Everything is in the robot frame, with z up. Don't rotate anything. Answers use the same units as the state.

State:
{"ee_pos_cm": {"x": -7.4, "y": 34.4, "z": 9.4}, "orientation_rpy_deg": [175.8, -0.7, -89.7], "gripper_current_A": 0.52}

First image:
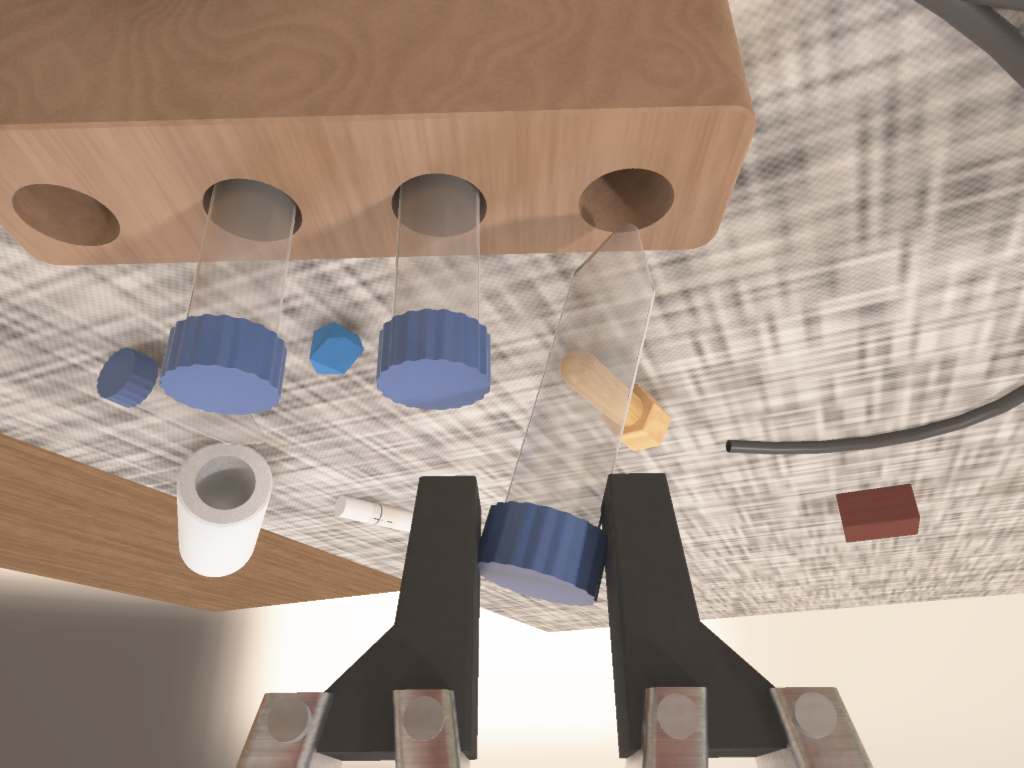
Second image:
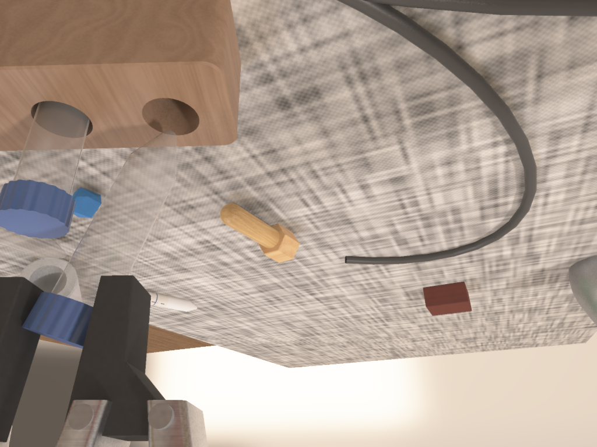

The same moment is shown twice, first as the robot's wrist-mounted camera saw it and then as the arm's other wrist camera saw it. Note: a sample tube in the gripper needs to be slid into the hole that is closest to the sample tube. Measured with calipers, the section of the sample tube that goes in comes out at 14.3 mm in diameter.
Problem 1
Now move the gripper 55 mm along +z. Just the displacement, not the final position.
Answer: {"x": 0.0, "y": 0.0, "z": 5.5}
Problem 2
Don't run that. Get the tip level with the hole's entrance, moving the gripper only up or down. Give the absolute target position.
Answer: {"x": -7.4, "y": 34.4, "z": 8.9}
